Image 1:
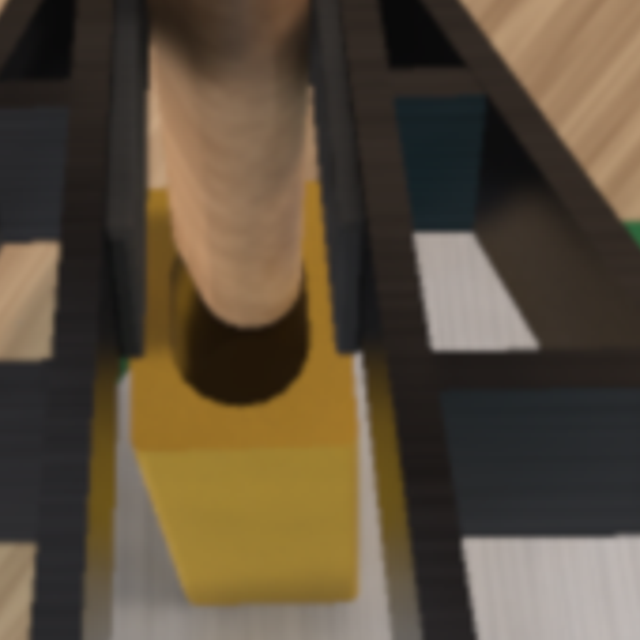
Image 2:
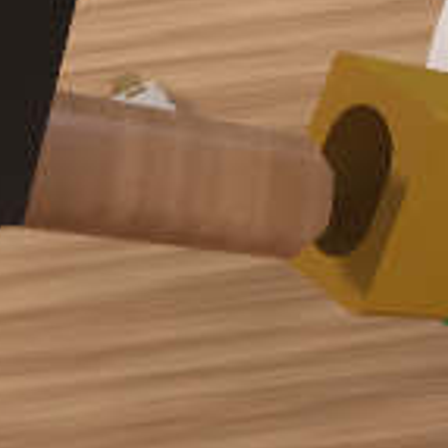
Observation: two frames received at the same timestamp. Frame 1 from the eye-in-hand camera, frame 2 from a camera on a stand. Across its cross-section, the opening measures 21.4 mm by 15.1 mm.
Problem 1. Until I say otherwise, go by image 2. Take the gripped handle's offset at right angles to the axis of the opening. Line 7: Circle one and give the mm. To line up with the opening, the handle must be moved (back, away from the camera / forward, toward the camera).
Forward, toward the camera, 1 mm

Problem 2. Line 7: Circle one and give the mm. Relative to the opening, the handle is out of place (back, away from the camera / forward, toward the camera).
Back, away from the camera, 1 mm

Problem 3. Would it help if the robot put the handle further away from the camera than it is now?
No

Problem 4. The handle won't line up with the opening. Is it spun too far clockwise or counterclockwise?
It's spun 25° too far counterclockwise.

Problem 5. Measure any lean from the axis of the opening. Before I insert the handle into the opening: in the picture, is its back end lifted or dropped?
Lifted

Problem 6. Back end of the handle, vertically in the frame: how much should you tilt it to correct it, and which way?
2°, down

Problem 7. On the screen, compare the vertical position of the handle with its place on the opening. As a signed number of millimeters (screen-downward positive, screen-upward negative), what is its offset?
+3 mm

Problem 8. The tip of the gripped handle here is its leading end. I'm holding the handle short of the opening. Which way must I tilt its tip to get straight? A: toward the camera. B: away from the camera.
B
